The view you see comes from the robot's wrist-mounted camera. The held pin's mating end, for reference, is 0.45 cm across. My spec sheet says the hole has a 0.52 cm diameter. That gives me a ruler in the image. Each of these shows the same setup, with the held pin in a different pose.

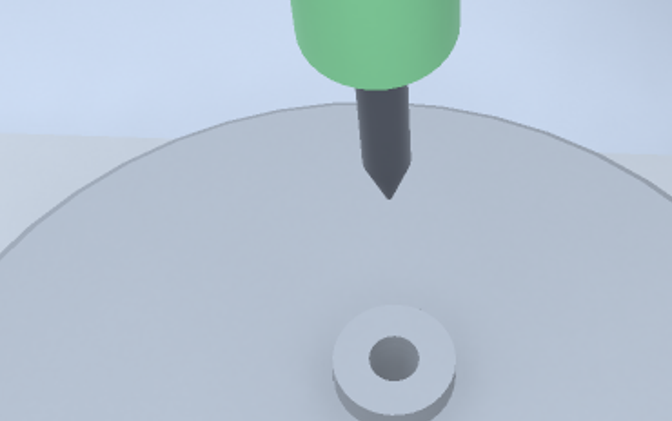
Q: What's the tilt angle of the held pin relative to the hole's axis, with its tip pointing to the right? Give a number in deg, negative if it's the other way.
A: 1
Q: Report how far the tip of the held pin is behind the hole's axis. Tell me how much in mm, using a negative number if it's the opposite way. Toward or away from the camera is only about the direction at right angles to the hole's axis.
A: 6.3

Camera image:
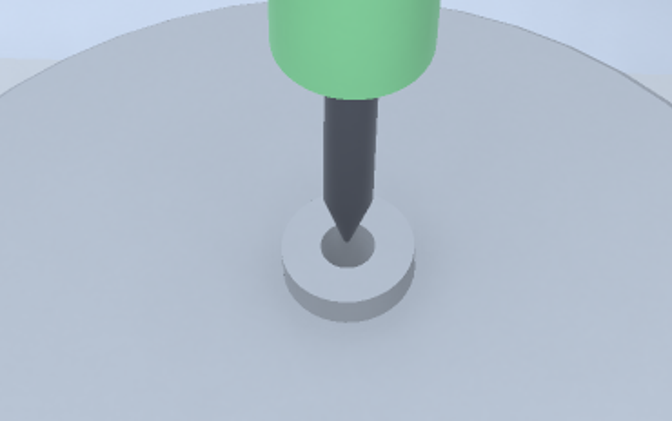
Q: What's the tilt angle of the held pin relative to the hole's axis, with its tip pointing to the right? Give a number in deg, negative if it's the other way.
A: -3
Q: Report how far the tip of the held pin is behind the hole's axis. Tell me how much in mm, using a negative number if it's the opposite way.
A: -1.2

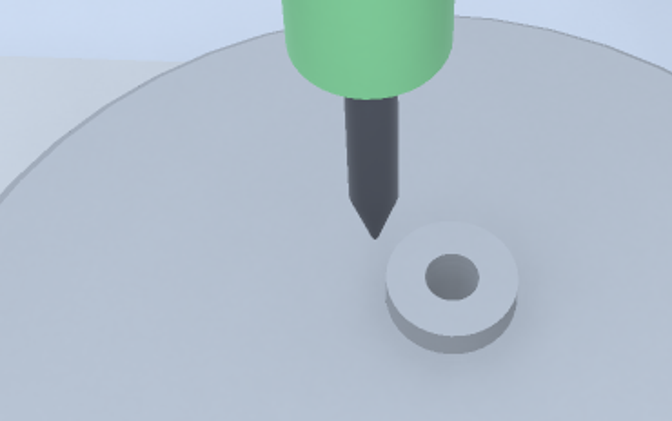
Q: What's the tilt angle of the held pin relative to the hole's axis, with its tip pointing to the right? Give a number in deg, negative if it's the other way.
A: 0
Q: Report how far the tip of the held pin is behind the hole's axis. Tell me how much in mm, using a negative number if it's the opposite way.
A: 0.8

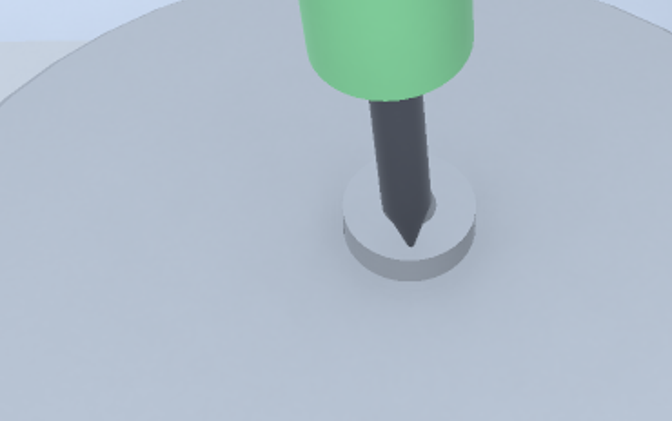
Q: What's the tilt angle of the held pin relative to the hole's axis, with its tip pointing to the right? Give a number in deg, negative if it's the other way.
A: 4
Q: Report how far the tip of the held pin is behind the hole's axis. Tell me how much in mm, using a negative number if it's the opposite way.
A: -4.7

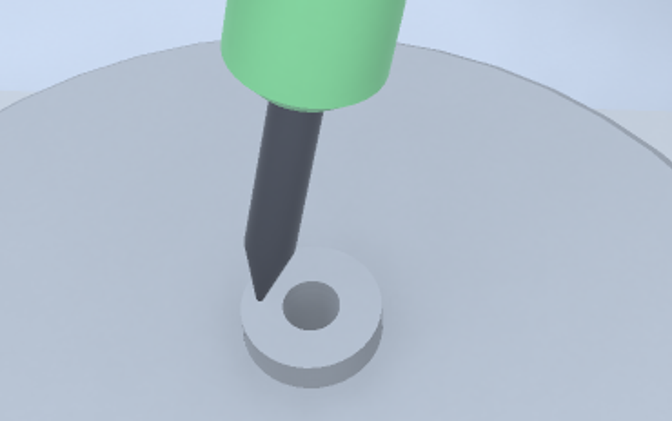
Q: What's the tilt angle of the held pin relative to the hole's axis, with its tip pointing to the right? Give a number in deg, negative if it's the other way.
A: -12

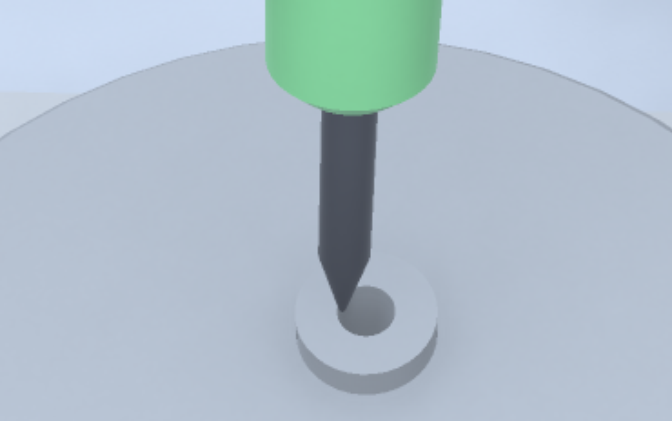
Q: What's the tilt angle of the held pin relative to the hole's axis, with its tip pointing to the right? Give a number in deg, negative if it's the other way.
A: -4
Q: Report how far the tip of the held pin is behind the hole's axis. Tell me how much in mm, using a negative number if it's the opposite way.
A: 0.2

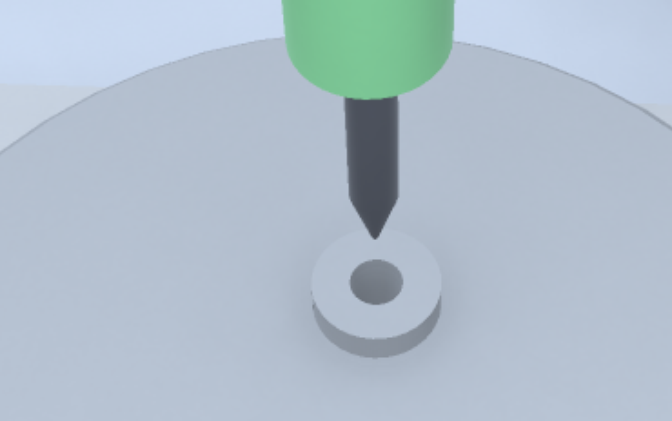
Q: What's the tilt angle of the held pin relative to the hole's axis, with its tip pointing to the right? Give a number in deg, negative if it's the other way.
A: 0
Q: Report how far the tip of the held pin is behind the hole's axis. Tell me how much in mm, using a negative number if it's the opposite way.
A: 0.0
